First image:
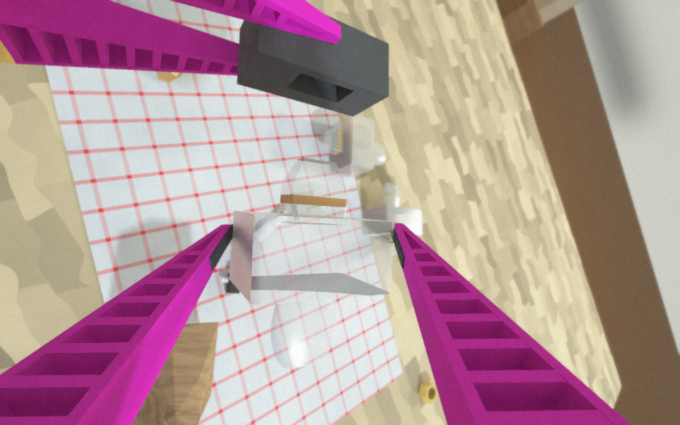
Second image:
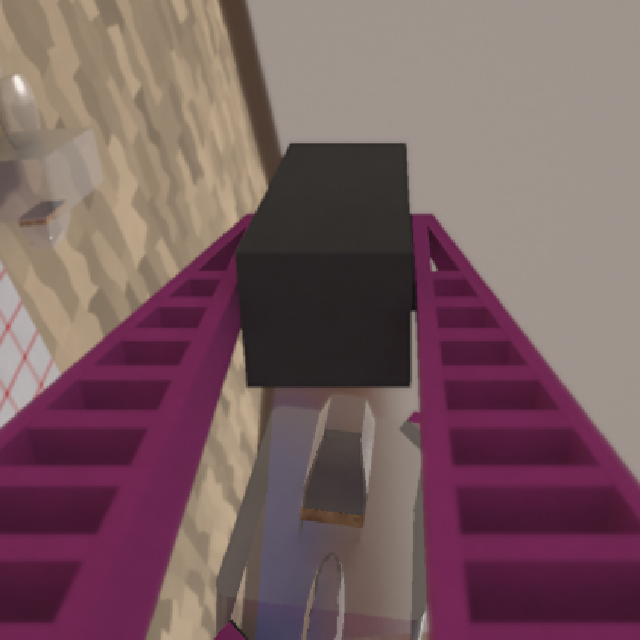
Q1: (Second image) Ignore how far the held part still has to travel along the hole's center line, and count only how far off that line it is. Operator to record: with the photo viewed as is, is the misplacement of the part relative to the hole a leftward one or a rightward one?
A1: Leftward
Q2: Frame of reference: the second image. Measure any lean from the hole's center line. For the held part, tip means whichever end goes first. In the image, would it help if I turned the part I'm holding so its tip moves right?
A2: No
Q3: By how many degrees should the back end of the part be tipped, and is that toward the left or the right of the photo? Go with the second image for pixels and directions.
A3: 6°, toward the right.
